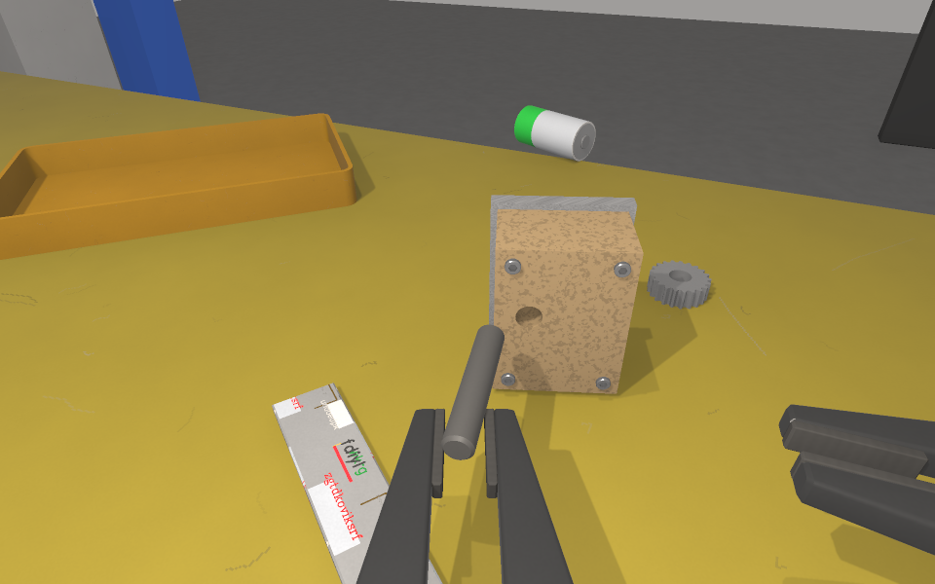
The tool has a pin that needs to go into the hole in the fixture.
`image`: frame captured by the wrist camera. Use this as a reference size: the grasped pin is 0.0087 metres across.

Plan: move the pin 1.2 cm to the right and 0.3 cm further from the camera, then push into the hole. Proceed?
Not yet. Swing the pin's rear end 8° to the right, pivoting on its leading end. Then make that move, and push it straight in.
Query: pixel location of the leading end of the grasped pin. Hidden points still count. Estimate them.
(491, 334)
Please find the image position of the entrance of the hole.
(529, 317)
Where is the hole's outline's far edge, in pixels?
(528, 327)
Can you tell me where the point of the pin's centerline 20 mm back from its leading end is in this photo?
(478, 377)
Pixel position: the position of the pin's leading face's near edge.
(491, 325)
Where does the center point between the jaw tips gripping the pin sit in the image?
(464, 415)
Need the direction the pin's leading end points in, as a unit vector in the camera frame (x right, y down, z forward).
[0.22, -0.55, 0.80]
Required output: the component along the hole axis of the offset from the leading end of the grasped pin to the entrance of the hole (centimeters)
1.3
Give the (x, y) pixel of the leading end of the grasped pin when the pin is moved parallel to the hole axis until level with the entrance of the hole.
(492, 309)
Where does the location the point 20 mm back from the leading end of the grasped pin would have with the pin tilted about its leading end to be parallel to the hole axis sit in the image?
(488, 379)
